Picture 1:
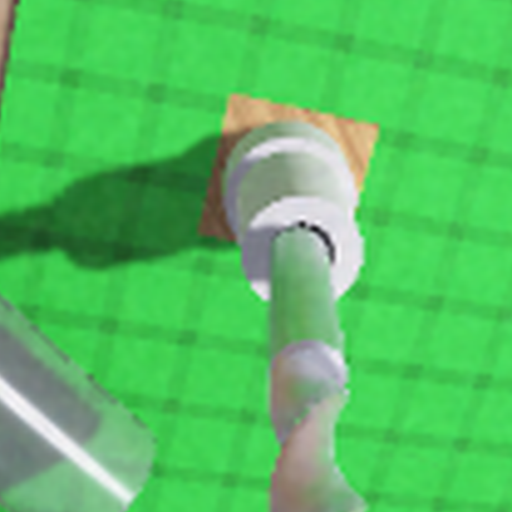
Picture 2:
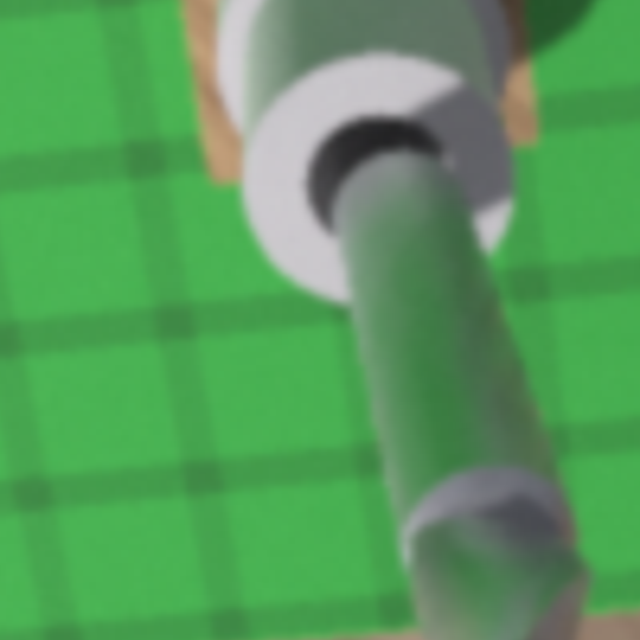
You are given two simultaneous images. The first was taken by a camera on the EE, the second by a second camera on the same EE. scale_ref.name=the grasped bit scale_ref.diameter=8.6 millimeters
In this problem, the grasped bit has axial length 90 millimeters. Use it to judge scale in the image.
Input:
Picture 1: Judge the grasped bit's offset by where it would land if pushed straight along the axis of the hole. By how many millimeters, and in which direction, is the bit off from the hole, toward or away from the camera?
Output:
1 mm toward the camera
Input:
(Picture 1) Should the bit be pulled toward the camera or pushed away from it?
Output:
pushed
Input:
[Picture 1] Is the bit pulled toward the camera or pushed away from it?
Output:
pulled
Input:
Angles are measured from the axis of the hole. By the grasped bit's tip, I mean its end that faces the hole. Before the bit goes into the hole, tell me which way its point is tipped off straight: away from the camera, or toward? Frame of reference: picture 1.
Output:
Away
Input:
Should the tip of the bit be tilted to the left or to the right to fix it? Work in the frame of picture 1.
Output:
The tip should be tilted to the left.
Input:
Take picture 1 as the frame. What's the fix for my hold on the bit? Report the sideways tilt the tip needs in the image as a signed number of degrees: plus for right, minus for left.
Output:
-2°
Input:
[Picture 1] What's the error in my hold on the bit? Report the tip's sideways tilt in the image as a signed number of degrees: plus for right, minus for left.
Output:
2°
